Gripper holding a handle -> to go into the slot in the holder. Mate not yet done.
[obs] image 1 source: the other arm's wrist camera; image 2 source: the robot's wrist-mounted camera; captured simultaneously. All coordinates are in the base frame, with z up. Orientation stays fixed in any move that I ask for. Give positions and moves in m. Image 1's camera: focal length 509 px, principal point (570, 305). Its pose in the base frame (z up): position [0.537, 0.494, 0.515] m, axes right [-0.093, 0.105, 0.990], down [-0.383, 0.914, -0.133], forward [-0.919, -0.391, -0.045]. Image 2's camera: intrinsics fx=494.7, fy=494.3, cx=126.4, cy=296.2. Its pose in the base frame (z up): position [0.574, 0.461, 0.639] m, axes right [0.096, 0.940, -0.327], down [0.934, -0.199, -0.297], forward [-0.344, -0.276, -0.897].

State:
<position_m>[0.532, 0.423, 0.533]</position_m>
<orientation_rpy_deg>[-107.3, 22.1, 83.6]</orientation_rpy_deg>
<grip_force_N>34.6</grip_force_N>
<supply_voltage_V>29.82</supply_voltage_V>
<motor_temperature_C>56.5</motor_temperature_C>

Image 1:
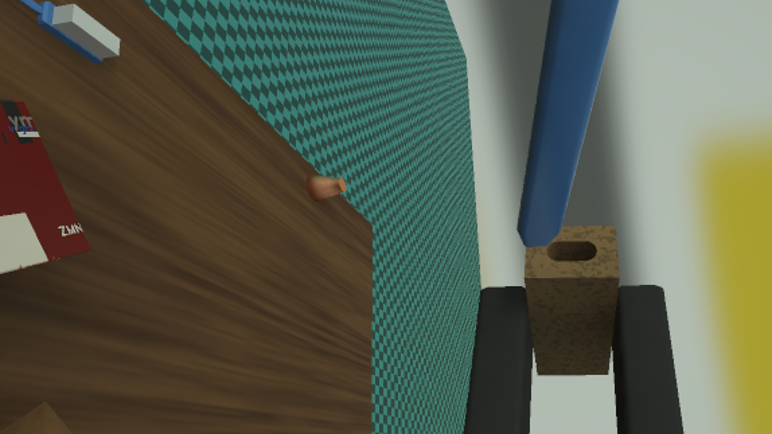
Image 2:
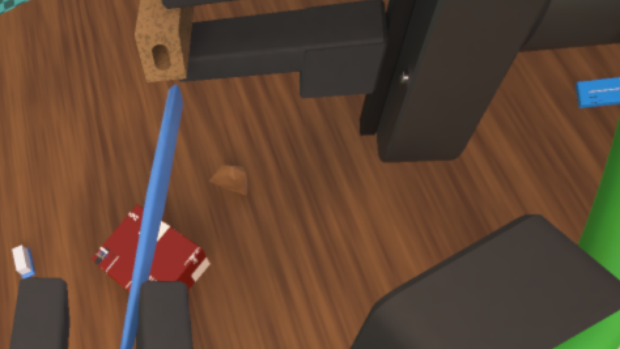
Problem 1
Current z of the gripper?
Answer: 0.533 m
